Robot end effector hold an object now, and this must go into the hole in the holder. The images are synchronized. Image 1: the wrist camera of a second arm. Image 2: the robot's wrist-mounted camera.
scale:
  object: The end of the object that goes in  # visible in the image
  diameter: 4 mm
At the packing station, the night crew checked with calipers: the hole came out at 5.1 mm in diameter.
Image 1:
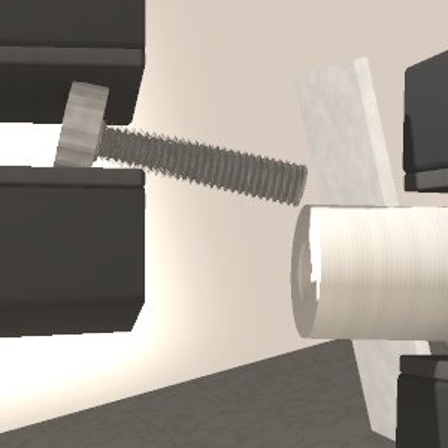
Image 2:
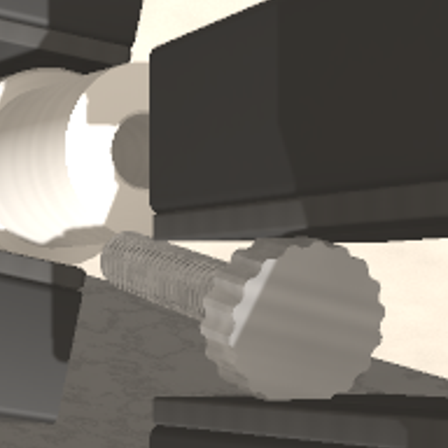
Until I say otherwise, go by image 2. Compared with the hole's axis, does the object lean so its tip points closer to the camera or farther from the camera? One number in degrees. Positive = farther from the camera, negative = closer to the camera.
2.4

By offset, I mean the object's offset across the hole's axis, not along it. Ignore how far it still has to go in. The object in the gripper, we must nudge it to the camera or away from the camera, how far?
Away from the camera, 3 mm.

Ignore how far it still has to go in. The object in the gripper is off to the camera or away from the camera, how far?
To the camera, 3 mm.

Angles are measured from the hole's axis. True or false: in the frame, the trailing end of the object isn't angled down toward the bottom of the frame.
False

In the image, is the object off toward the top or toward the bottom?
Bottom

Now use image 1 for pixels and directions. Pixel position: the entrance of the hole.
[304, 271]

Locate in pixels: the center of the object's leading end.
[301, 186]

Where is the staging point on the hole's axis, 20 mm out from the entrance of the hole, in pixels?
[82, 266]

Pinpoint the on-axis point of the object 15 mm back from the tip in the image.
[138, 149]

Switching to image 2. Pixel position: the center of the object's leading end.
[125, 259]

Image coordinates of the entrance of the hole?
[147, 150]

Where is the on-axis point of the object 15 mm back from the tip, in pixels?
[242, 302]

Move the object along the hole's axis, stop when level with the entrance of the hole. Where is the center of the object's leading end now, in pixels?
[121, 259]

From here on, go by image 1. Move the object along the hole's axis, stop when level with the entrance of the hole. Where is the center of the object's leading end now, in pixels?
[307, 186]
